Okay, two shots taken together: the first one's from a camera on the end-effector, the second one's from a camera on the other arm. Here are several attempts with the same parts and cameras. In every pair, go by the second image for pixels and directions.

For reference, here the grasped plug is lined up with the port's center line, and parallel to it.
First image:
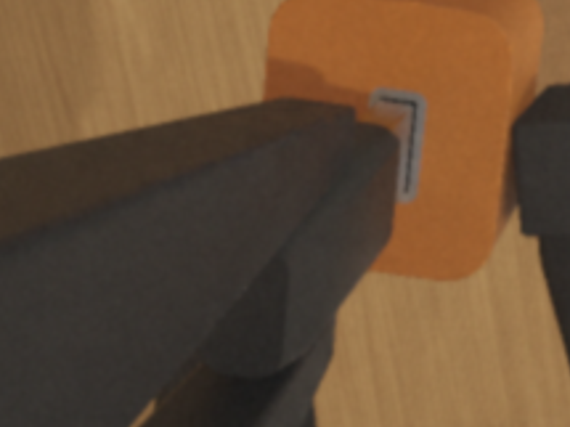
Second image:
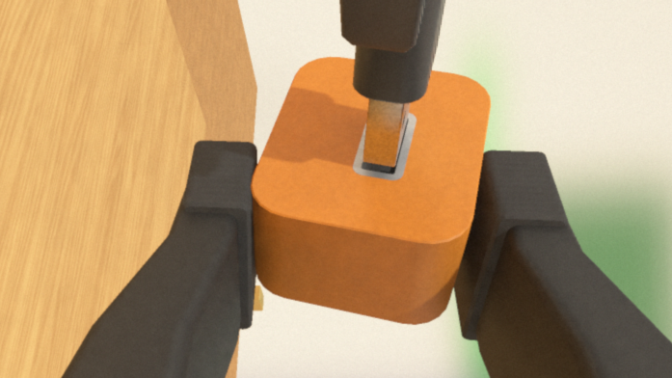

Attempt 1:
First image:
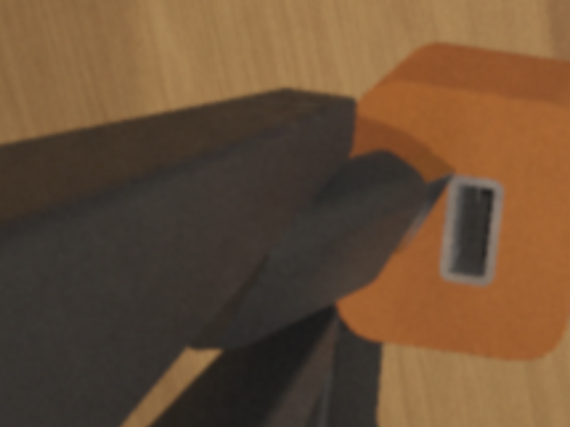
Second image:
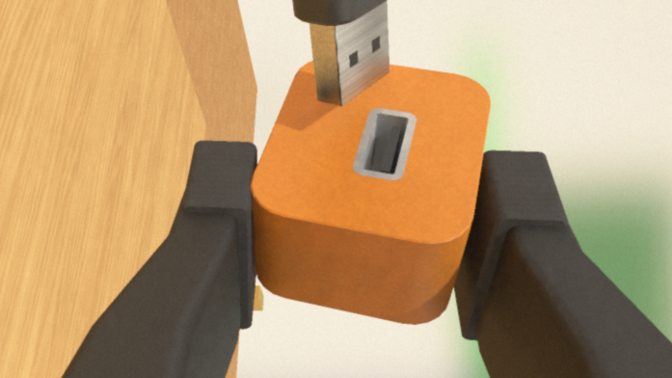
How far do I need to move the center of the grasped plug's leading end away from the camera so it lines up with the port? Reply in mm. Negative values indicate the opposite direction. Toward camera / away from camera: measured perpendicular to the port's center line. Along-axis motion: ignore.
-6

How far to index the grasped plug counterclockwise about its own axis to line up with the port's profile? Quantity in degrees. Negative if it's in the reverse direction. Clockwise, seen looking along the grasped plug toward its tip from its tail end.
24

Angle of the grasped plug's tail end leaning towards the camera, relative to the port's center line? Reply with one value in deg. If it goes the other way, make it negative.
-12

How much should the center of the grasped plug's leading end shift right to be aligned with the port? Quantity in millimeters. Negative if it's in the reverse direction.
5

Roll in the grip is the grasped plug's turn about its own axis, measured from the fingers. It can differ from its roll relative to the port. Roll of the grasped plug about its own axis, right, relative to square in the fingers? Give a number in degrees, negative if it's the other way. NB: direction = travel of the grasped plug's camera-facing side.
-23

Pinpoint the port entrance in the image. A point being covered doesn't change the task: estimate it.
(385, 142)

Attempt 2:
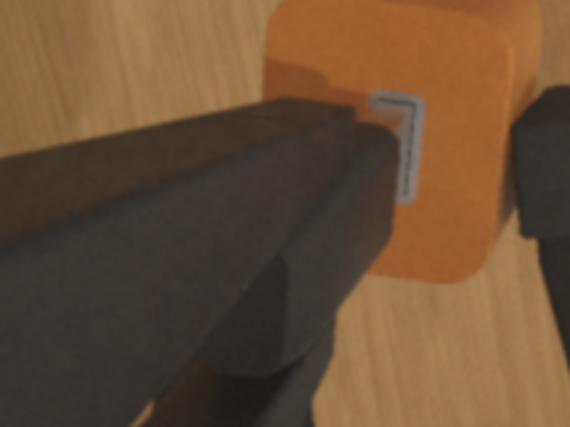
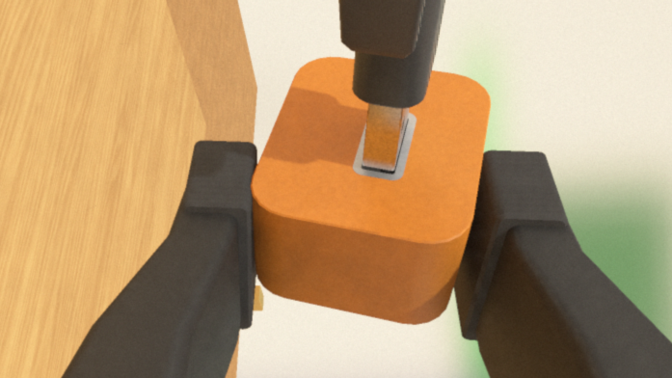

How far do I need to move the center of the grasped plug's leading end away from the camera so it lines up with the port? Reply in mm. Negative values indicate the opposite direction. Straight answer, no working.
0

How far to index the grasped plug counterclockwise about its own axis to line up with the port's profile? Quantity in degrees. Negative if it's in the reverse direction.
0

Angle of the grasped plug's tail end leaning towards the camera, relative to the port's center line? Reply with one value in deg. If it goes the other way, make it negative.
0

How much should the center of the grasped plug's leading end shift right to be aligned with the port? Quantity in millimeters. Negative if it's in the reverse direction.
0

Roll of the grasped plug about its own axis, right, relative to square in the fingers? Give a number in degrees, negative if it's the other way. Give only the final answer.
0

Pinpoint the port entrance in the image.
(385, 142)

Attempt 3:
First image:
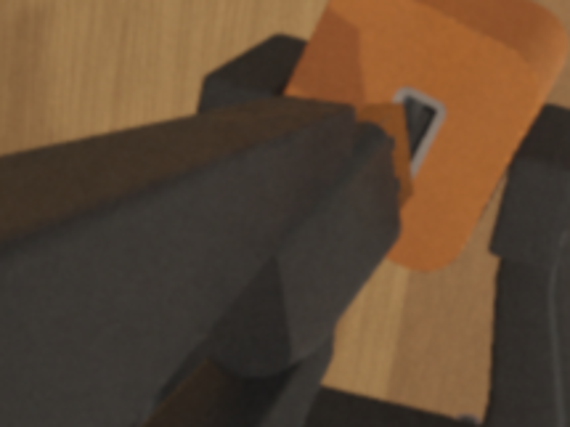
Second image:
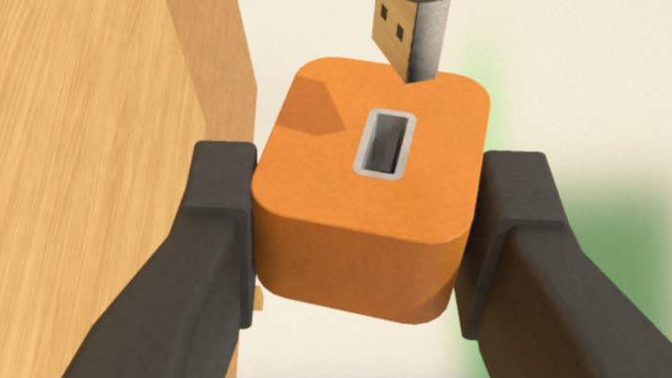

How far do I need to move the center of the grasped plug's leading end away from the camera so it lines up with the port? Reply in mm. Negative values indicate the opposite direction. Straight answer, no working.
-4

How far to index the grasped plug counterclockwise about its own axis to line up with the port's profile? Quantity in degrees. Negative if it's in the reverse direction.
-32

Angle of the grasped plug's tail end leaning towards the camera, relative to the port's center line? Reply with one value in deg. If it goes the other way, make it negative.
-4

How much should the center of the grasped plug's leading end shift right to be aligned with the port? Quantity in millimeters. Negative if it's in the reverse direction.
-1

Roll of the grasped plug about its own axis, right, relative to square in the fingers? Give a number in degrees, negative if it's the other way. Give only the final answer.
12

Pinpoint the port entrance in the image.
(385, 142)

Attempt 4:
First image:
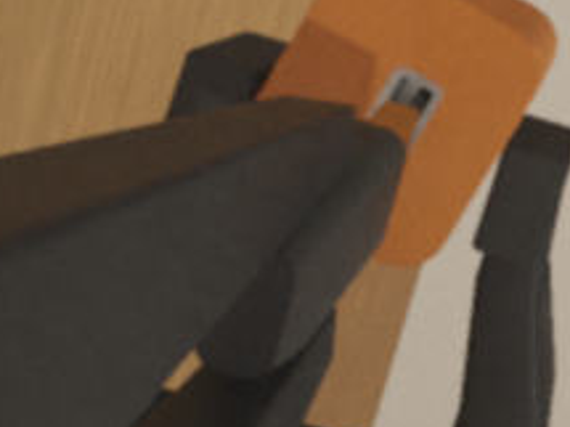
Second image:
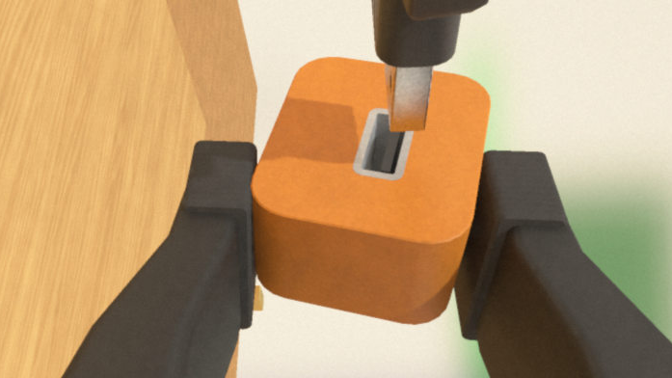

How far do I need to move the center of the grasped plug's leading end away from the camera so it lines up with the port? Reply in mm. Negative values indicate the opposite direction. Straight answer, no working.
0

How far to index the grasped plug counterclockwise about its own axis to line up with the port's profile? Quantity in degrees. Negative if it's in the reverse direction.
-14

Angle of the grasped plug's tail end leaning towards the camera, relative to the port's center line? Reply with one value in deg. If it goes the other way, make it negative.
5

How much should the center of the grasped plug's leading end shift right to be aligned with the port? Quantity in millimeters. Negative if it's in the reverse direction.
-2

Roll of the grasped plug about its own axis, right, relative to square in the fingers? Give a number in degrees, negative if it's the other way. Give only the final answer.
-9

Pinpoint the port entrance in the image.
(385, 142)

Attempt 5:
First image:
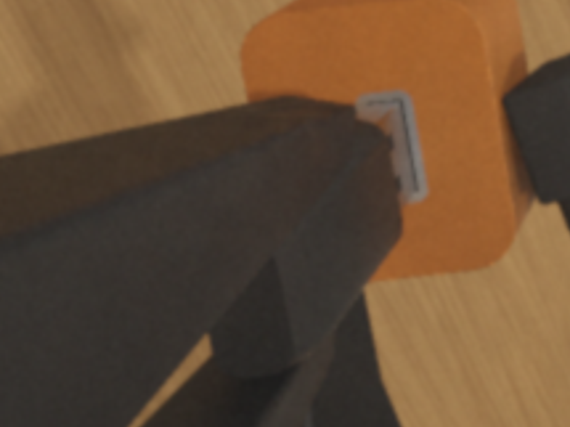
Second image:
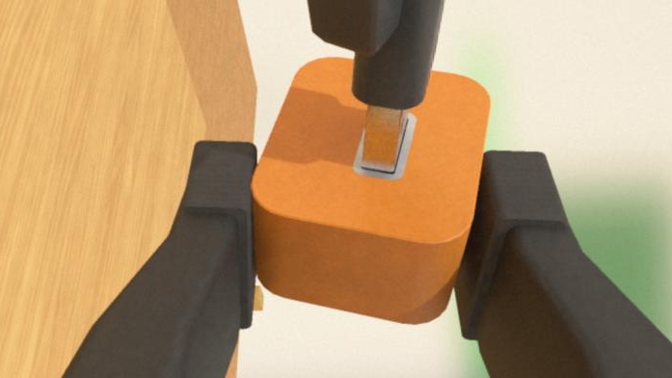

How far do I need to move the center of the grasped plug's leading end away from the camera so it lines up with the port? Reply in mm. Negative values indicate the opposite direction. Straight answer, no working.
0

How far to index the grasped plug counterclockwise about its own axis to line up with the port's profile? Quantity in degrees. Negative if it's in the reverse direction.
0

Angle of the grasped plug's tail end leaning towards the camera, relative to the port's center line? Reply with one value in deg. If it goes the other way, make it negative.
0

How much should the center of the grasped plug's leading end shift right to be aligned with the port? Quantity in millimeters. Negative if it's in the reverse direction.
0

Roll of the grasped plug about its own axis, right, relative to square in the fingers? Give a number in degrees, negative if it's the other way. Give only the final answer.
15

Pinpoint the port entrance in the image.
(385, 142)
